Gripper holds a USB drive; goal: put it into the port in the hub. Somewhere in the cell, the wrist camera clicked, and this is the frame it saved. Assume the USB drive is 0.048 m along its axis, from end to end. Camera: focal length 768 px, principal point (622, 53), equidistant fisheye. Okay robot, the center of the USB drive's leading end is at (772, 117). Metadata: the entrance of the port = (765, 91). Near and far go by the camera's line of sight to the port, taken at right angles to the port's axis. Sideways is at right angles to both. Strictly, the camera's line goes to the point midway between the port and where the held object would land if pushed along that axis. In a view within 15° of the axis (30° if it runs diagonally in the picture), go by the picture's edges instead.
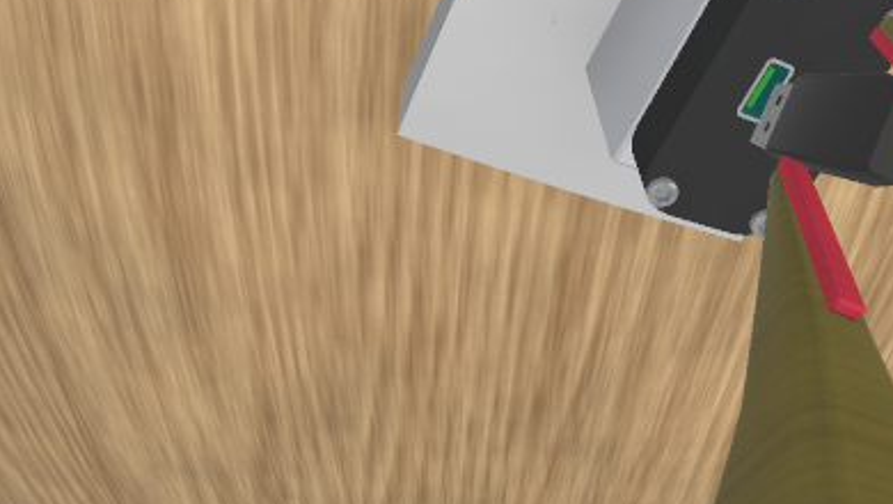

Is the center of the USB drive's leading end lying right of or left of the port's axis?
Left

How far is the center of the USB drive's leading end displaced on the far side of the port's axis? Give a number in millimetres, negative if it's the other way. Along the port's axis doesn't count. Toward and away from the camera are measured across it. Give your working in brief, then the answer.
Leading end at (772, 117), port at (765, 91)
Gap along the axis ≈ 13.5 mm
Pushed straight in, it lands at (749, 82)
Its miss has a component of 15.8 px closer to the camera
Scale that way ≈ 4.03 px/mm
Offset = 15.8 / 4.03 = 3.9 mm
Answer: -3.9

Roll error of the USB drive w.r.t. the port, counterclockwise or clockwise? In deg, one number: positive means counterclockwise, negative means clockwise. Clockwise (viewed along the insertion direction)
-3

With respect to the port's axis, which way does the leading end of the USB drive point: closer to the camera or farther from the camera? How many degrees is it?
Farther, 24 deg

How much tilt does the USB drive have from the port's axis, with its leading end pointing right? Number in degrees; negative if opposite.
-16
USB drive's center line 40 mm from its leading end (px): (873, 129)
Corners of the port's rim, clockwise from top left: (771, 61), (791, 69), (759, 119), (739, 112)
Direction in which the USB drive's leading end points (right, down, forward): [-0.16, 0.04, 0.99]
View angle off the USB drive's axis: 21 deg
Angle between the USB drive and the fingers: 25 deg
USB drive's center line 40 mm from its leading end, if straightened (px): (862, 259)
